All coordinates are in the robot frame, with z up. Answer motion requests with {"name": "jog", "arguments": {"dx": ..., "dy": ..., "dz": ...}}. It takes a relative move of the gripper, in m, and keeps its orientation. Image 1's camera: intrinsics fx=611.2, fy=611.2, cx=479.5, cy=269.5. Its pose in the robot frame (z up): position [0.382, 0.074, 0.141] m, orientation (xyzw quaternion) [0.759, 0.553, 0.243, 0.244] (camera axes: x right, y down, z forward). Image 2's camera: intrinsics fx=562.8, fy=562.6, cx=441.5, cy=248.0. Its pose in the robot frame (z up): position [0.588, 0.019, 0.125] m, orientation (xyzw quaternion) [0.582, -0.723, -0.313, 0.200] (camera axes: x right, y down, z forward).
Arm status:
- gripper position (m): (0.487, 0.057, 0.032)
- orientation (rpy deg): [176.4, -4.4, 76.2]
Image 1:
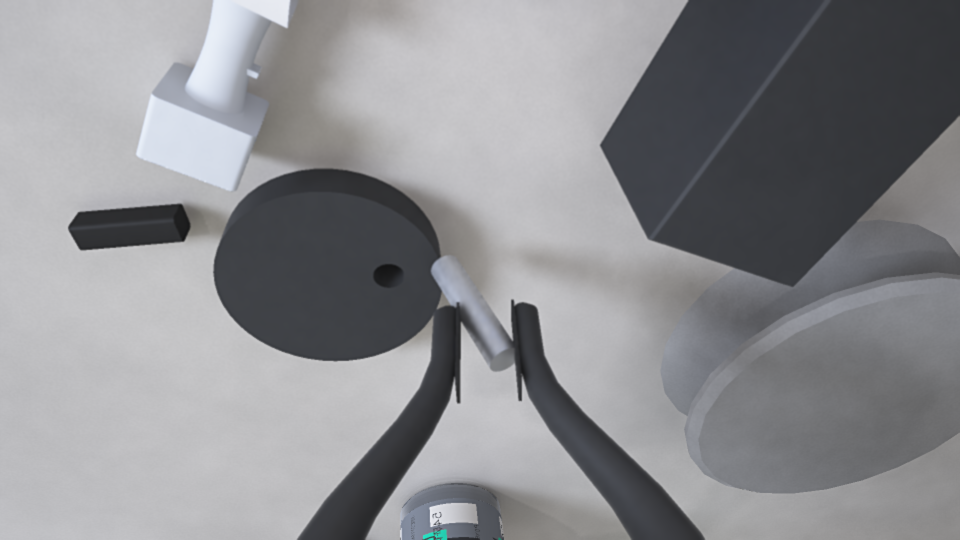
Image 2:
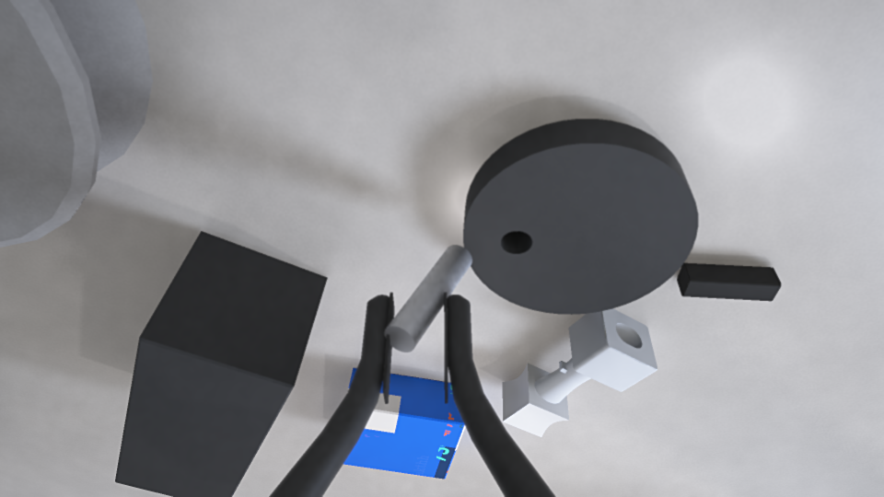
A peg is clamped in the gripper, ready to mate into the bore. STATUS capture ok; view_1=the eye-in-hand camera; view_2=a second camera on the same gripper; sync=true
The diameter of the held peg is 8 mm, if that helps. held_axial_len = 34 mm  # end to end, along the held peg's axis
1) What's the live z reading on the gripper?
0.032 m
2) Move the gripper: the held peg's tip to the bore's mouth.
{"name": "jog", "arguments": {"dx": 0.000, "dy": -0.016, "dz": -0.003}}
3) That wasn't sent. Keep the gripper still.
{"name": "jog", "arguments": {"dx": 0.000, "dy": 0.000, "dz": 0.000}}
